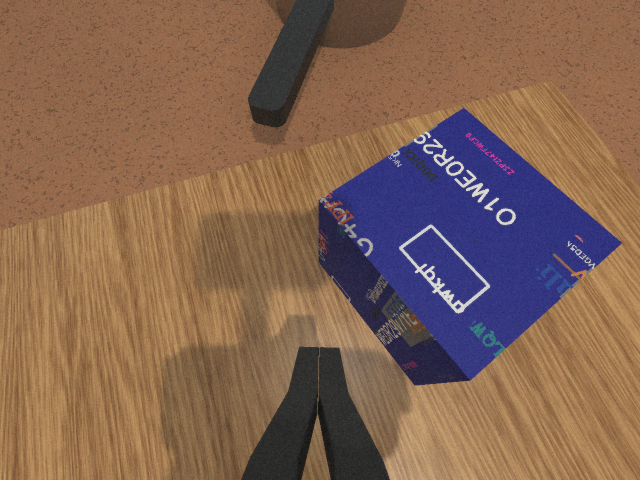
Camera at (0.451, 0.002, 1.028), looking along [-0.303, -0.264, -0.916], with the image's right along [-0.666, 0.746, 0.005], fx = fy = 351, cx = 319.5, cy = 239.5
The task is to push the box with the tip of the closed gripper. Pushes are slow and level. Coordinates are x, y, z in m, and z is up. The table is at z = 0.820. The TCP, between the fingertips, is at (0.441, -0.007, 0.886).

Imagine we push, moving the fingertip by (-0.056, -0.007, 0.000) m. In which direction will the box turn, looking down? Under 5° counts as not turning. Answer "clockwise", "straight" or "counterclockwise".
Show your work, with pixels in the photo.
The push goes from (318, 358) to (391, 246).
In the photo, it goes mostly up.
The center of mass is at (437, 254). Projected to the push's height, it's at (457, 231).
The push's line passes left of the center of mass.
Pushing up, left of the center of mass, turns it clockwise.
Answer: clockwise

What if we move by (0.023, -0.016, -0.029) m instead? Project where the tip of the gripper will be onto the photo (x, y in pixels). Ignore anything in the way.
(258, 380)

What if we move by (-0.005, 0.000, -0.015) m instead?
(326, 353)
